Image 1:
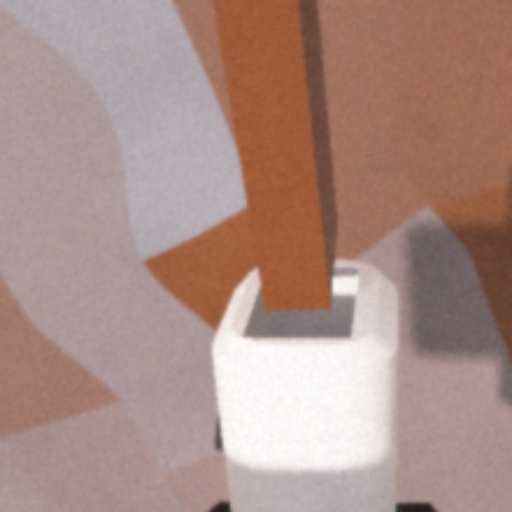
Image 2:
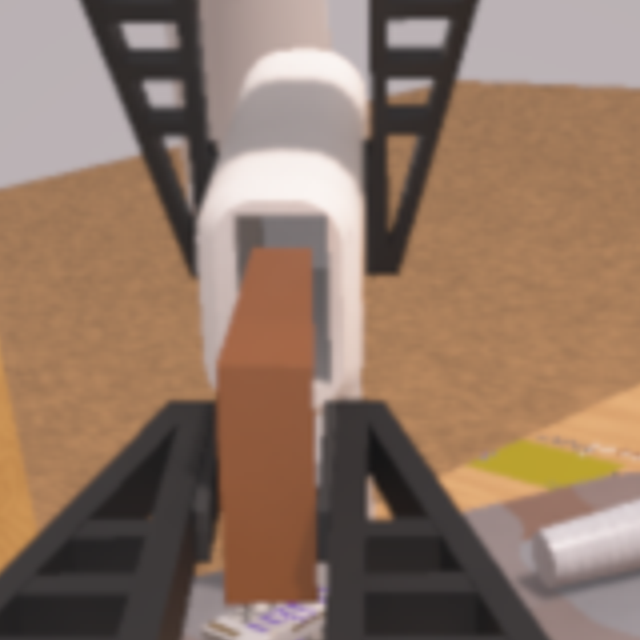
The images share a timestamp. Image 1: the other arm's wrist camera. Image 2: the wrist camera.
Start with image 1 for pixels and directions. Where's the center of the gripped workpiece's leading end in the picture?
[303, 265]

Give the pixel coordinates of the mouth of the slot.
[305, 300]

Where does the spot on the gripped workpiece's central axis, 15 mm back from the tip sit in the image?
[286, 133]

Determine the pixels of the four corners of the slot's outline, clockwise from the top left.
[266, 267], [359, 268], [351, 339], [241, 337]

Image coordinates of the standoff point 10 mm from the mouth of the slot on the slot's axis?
[301, 210]

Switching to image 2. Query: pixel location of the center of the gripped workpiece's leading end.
[284, 322]

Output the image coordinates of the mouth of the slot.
[283, 301]

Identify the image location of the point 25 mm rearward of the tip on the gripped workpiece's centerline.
[280, 357]

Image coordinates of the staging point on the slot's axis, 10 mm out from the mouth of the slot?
[279, 331]

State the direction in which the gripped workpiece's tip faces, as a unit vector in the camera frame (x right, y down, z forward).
[-0.06, -0.27, 0.96]

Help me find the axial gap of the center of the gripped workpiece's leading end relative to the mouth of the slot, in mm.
4

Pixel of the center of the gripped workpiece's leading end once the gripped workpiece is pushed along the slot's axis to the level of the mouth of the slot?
[285, 312]

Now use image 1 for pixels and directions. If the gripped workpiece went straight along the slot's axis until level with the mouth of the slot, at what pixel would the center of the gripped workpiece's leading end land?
[305, 295]

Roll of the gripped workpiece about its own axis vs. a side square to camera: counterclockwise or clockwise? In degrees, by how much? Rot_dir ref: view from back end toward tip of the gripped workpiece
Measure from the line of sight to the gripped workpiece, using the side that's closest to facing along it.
8 deg clockwise

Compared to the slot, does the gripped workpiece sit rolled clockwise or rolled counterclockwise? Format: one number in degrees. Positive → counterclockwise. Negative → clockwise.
0

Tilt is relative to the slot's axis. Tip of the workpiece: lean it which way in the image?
Left

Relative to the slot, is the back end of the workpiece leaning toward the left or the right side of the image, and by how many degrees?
Toward the left side, 4 degrees

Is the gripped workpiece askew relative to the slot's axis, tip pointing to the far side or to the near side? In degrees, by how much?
12 deg to the far side

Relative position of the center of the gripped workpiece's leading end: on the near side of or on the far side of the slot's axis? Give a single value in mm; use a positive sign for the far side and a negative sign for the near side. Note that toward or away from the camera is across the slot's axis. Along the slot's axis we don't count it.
1
